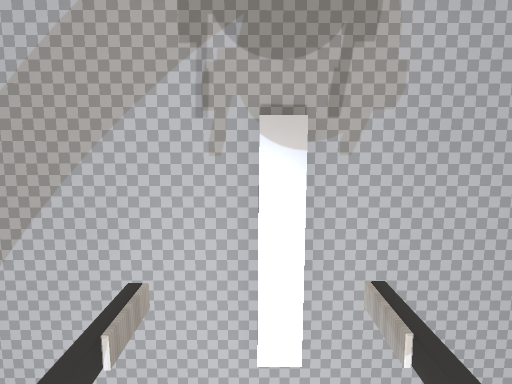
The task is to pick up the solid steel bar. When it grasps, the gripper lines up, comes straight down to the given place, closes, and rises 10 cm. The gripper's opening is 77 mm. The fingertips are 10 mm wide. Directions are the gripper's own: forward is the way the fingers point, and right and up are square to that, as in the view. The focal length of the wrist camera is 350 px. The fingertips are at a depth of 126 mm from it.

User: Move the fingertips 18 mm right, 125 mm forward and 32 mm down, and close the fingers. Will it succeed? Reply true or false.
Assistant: true

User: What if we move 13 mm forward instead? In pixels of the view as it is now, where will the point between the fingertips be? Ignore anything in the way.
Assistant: (256, 280)

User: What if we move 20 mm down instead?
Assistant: (257, 345)

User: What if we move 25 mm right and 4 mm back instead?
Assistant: (327, 298)
